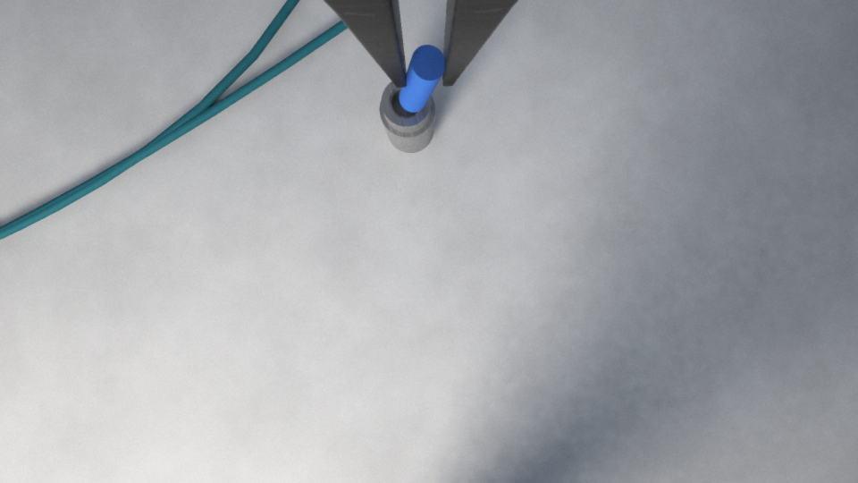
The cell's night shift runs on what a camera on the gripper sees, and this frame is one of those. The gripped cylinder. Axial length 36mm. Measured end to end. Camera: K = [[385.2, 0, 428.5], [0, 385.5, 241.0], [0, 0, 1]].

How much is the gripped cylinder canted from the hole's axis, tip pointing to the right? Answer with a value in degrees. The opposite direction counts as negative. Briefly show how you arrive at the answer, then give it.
Tip at (412, 98)
30 mm back along its center line: (425, 69)
If it were straight, that would be at (409, 66)
The difference has a component of 15.6 px to the right
At about 2.91 px/mm, that's 15.6 / 2.91 = 5.4 mm
Its back end leans asin(5.4 / 30) = 10° that way, so its tip points to the left
=> -10
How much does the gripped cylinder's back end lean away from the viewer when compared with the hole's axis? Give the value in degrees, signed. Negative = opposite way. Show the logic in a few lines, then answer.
Tip at (412, 98)
30 mm back along its center line: (425, 69)
If it were straight, that would be at (409, 66)
The difference has a component of 4.6 px toward the viewer
At about 2.92 px/mm, that's 4.6 / 2.92 = 1.6 mm
Its back end leans asin(1.6 / 30) = 3° that way, so its tip points away from the viewer
=> -3
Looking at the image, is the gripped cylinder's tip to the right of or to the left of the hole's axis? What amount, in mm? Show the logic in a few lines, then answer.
Tip at (412, 98), hole at (406, 101)
Gap along the axis ≈ 2.8 mm
Pushed straight in, it lands at (413, 100)
Its miss has a component of 7.0 px to the right
Scale that way ≈ 2.34 px/mm
Offset = 7.0 / 2.34 = 3.0 mm
=> 3.0 mm right
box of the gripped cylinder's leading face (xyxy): [399, 84, 426, 112]
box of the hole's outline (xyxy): [391, 86, 420, 116]
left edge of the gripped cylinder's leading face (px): (399, 99)
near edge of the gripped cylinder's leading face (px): (414, 112)
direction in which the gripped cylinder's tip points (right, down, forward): [-0.19, -0.04, 0.98]
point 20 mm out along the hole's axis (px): (403, 82)
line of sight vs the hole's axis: 20°
